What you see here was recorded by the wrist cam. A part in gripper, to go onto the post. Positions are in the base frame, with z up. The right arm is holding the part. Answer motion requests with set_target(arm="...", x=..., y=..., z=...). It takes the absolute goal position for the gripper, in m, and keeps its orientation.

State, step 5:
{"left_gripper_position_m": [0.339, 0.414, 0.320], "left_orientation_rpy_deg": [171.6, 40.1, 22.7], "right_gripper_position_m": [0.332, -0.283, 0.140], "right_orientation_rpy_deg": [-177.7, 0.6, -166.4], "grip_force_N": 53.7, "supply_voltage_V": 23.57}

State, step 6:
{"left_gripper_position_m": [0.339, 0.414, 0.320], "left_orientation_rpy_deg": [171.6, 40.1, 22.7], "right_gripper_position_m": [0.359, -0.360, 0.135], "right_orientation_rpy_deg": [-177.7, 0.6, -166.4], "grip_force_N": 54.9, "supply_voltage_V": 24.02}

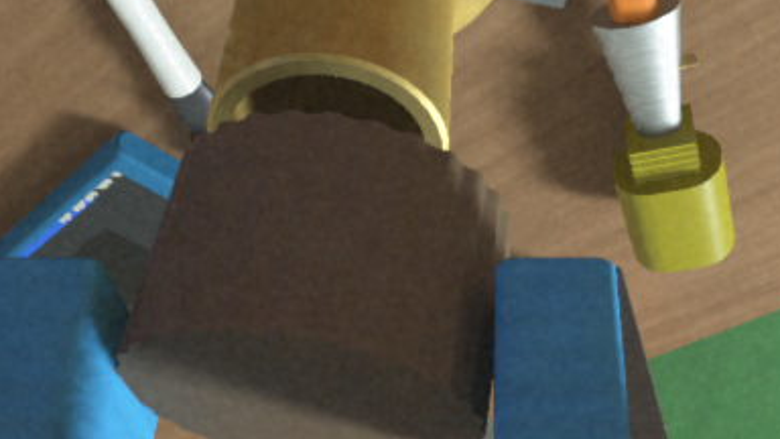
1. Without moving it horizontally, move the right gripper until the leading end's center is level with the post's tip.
set_target(arm="right", x=0.359, y=-0.360, z=0.128)

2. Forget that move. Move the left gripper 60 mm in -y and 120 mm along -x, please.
set_target(arm="left", x=0.219, y=0.354, z=0.320)
